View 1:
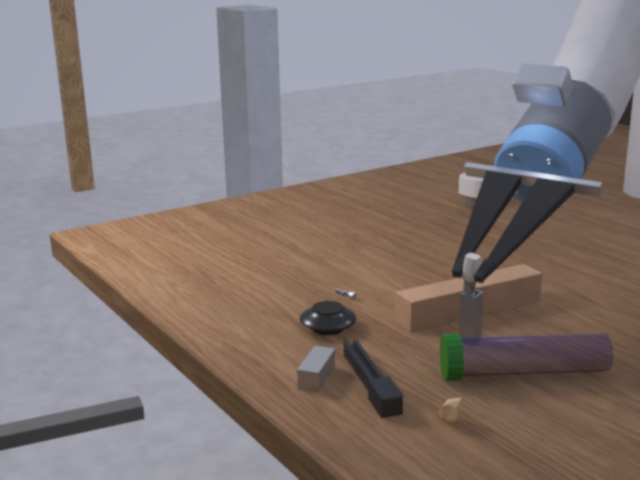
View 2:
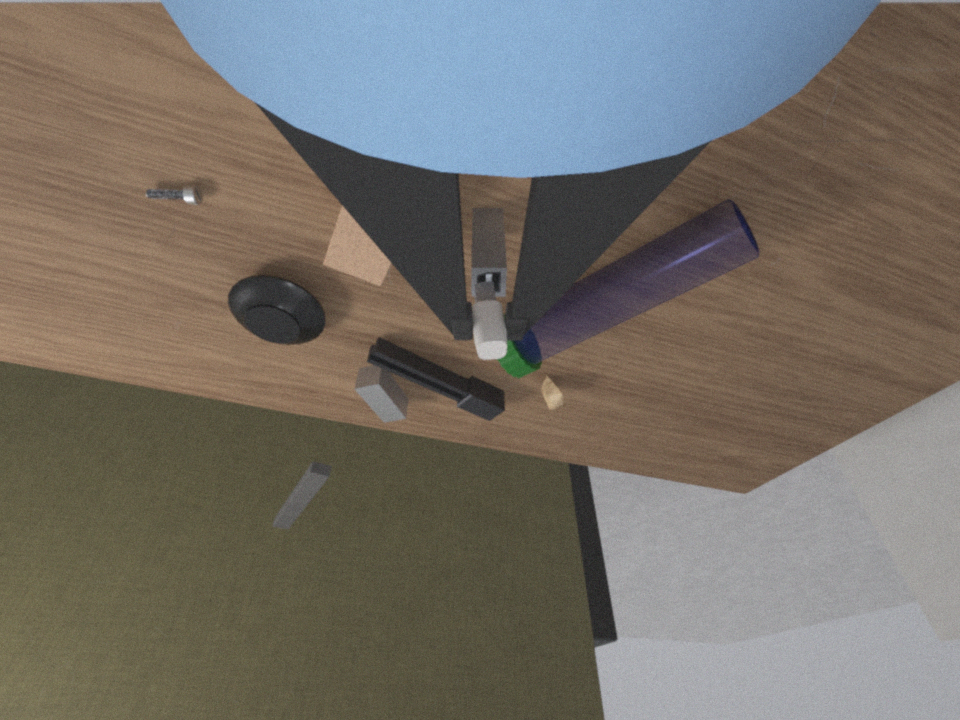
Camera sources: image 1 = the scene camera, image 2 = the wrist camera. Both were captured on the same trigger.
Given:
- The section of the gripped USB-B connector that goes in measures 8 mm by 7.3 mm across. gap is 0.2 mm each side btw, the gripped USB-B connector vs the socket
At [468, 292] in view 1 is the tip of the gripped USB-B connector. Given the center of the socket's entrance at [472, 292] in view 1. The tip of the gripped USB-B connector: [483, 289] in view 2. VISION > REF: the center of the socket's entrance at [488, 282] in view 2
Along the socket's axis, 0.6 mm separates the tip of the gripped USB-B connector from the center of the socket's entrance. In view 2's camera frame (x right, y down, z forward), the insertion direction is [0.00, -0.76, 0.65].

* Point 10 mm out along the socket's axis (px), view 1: [472, 280]
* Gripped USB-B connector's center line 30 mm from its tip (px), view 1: [472, 258]
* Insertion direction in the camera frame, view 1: [0.01, 0.94, 0.34]
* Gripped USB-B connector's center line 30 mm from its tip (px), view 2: [491, 346]
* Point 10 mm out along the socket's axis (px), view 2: [489, 299]
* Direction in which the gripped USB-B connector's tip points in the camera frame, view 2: [-0.09, -0.77, 0.63]
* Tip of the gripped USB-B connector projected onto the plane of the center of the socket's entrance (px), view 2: [483, 288]
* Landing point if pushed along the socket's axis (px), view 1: [468, 293]

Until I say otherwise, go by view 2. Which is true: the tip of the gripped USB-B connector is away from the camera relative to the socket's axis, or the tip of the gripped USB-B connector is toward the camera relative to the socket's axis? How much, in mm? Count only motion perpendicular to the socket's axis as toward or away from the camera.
Away, 2.9 mm

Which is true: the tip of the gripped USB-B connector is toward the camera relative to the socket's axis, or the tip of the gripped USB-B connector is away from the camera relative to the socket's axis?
Away

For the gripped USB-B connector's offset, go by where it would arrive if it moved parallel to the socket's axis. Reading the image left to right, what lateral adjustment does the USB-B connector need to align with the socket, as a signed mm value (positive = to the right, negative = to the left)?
+2.1 mm

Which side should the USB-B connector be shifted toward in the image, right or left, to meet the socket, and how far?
Right, 2.1 mm

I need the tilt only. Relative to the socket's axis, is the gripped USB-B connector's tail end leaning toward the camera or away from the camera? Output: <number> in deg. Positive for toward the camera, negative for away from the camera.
-1.7

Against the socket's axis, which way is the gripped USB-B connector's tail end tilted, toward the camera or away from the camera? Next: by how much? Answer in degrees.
Away, 1.7°
